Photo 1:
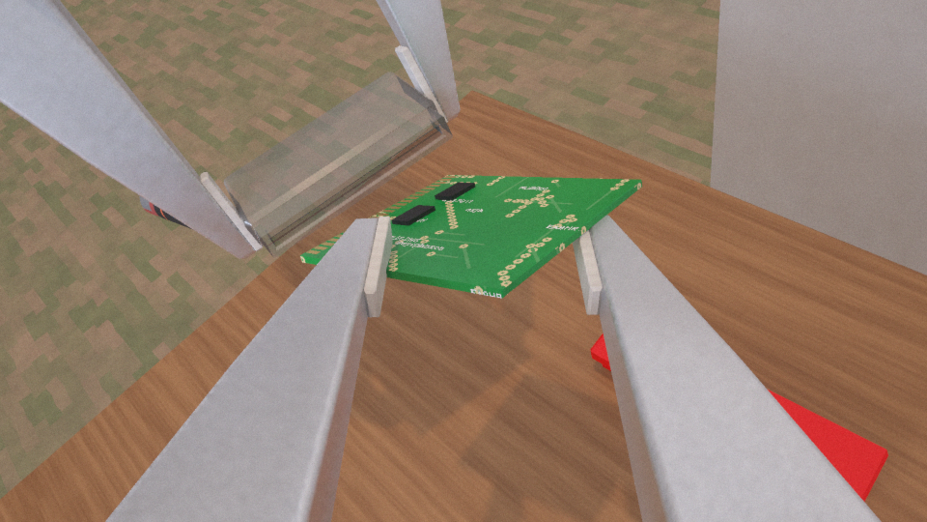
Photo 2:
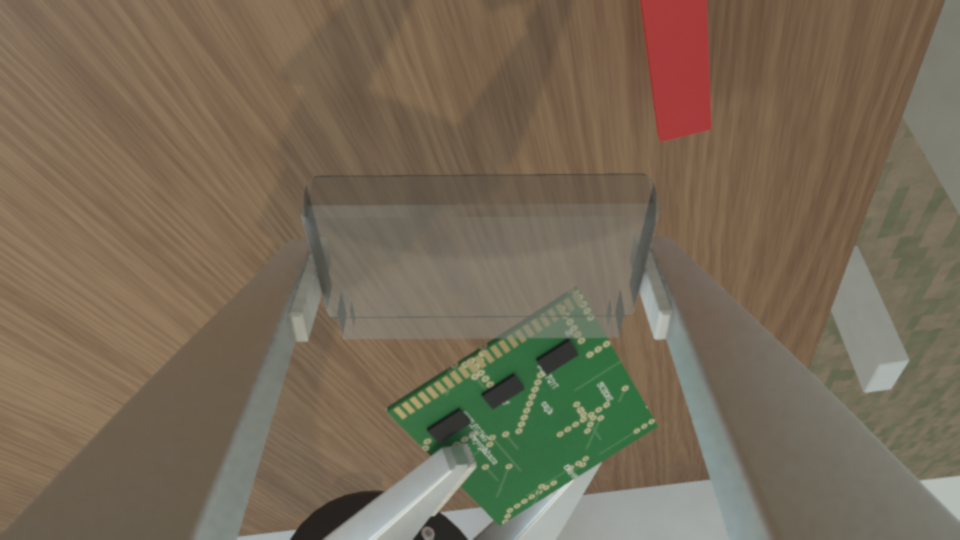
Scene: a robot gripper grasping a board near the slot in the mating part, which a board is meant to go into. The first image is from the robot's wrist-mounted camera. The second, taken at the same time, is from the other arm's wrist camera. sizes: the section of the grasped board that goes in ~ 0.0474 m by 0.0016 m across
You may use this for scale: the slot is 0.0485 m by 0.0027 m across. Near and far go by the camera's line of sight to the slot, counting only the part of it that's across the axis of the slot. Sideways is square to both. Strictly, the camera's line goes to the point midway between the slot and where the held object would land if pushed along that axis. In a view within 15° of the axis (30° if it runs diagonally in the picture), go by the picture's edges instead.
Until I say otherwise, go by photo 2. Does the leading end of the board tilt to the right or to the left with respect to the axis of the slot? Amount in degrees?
left, 27°
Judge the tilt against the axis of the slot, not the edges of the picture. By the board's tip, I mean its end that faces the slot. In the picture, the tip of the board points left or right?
left
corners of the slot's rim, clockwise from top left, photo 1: (270, 240), (439, 126), (443, 135), (277, 248)
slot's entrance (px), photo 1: (359, 186)
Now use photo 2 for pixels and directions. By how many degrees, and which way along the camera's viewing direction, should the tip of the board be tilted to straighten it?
7° toward the camera
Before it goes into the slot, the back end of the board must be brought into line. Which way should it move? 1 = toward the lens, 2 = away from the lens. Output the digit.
2
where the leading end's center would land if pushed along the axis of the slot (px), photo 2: (481, 314)
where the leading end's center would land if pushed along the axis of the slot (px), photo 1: (364, 193)
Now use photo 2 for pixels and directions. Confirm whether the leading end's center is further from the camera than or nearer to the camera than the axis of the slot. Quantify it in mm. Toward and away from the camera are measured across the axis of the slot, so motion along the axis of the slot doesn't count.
further, 2.4 mm
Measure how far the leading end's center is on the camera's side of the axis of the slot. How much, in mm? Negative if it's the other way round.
-2.4
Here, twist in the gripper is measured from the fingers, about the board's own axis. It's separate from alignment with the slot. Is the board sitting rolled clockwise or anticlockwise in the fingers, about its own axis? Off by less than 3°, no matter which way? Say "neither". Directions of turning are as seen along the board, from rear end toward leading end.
anticlockwise
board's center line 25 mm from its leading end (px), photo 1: (463, 221)
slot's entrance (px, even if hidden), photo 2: (480, 324)
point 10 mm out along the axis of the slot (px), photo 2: (481, 354)
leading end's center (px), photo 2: (481, 348)
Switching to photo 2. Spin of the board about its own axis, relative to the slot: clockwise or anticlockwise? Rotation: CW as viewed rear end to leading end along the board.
clockwise
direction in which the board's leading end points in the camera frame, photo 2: [-0.46, -0.67, -0.58]
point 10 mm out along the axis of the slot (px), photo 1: (374, 204)
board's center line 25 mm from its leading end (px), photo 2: (531, 414)
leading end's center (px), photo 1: (381, 214)
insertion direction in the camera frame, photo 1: [-0.47, -0.49, 0.73]
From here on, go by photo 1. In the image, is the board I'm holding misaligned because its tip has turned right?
No
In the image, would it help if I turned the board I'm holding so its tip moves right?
Yes
